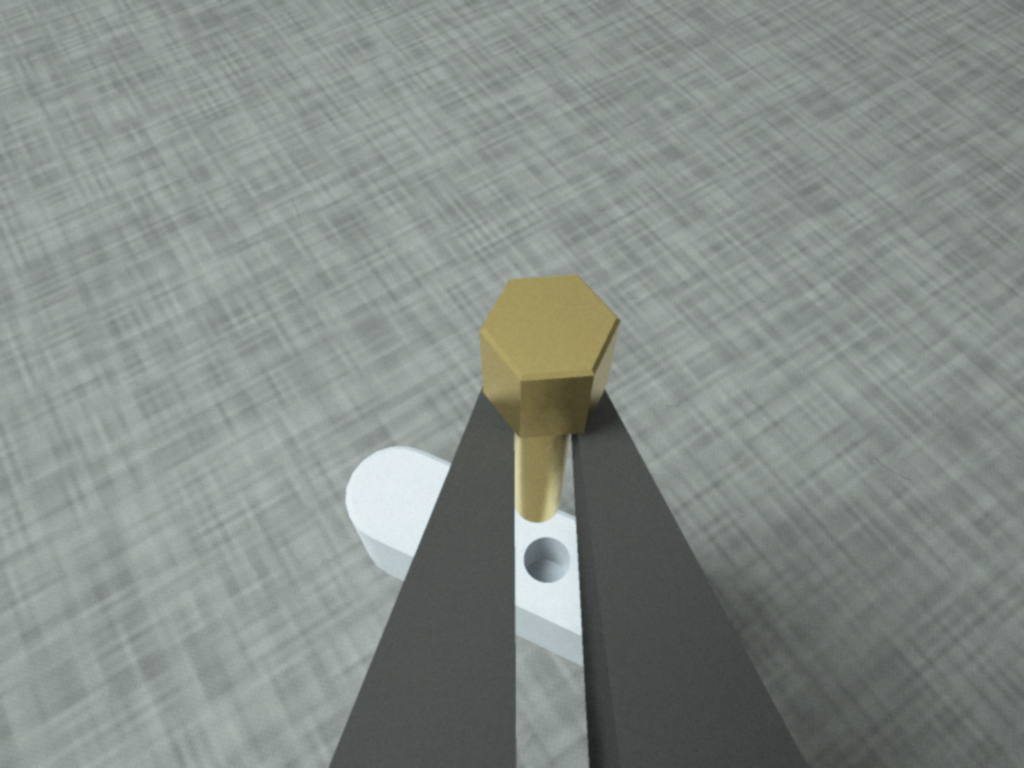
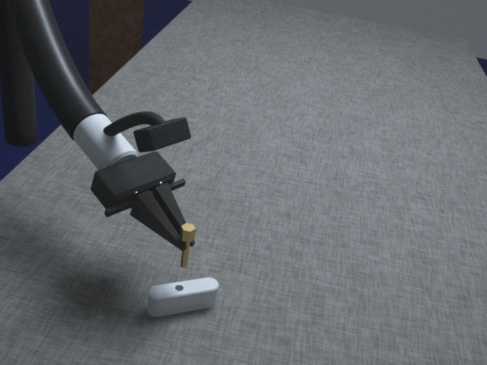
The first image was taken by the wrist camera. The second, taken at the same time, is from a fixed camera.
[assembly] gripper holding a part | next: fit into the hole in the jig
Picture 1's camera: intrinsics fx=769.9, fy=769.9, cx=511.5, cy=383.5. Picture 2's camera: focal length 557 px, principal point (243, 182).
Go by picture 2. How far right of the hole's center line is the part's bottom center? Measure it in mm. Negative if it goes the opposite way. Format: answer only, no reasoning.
2.2

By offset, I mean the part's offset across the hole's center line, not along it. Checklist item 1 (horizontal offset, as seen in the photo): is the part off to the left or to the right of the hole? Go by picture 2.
Right

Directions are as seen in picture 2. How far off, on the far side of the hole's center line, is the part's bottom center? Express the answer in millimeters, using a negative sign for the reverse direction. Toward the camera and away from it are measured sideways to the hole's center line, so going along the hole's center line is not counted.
2.0

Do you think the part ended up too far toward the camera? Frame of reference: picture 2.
No

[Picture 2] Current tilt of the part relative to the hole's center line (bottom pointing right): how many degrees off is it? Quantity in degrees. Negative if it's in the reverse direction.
0

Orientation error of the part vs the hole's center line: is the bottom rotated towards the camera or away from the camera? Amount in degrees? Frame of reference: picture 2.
0°
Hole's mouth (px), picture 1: (546, 559)
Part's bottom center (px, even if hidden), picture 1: (536, 502)
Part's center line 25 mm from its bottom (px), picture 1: (541, 438)
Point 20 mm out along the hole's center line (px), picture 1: (551, 526)
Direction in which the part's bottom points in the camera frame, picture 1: [0.00, 0.50, 0.86]
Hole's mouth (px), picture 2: (179, 287)
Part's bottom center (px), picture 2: (183, 266)
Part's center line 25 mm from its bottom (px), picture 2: (185, 248)
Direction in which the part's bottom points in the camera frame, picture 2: [-0.15, 0.83, 0.53]
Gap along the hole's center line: 31.4 mm
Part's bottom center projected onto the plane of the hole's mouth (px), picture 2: (181, 286)
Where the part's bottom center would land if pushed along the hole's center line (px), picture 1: (532, 558)
